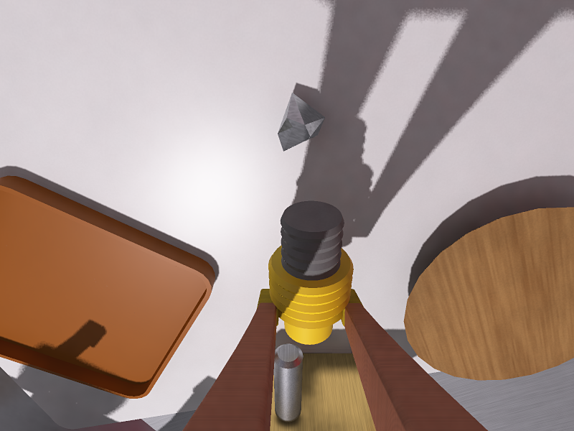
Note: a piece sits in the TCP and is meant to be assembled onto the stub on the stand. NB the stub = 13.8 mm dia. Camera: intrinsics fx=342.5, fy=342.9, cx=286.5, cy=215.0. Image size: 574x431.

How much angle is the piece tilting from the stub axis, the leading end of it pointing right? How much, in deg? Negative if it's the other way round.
0
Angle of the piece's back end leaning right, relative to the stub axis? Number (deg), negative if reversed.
0
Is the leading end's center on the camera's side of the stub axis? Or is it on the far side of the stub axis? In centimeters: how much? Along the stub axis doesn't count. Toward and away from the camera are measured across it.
0.02 cm to the camera's side
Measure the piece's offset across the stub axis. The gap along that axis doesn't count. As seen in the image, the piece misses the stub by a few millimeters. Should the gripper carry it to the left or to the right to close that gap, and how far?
To the left, 8.8 mm
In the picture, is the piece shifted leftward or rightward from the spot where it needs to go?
It's shifted rightward.
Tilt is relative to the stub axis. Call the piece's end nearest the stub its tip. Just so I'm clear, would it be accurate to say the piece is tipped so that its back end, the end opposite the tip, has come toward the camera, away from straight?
Yes
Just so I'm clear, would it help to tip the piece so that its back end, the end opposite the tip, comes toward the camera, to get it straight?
No
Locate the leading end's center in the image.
(308, 324)
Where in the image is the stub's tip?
(288, 352)
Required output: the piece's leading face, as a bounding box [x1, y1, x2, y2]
[284, 306, 332, 344]
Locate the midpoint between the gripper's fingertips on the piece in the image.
(307, 297)
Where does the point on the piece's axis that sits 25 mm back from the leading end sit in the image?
(310, 281)
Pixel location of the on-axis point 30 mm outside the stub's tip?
(288, 304)
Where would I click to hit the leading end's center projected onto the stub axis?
(288, 323)
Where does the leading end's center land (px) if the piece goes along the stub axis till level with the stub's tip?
(307, 353)
